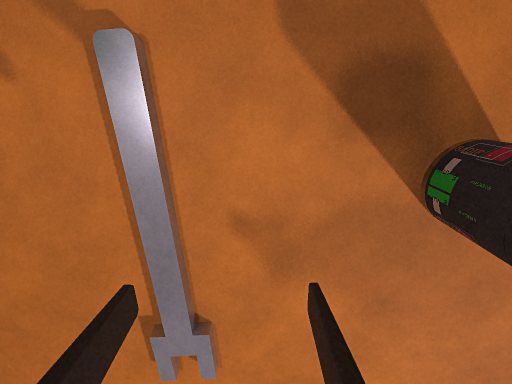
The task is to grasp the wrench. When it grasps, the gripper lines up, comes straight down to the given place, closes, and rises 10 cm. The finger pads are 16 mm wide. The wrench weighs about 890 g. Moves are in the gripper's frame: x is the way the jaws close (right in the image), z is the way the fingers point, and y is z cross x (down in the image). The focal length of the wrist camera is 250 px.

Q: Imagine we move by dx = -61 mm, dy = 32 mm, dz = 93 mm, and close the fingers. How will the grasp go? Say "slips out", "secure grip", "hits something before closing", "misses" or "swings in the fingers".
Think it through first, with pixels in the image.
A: Open fingertips: (119, 244) and (205, 243)
Their height above the table: 8 mm
Way in: clear.
The fingers overlap it by 6 mm from their tips.
Width at the pads: 24 mm
Once gripped, the pads press on it head-on.
Weight: about 890 g
Center of mass: (165, 258), 14 mm horizontally from the middle of where it's gripped
The pads can hold that.
Answer: secure grip

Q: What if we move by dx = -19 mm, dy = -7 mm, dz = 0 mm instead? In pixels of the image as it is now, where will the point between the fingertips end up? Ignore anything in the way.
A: (170, 282)

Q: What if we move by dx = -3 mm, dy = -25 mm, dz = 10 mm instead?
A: (213, 229)

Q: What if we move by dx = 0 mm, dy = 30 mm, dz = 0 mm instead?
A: (226, 351)

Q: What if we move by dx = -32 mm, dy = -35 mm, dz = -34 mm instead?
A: (47, 285)
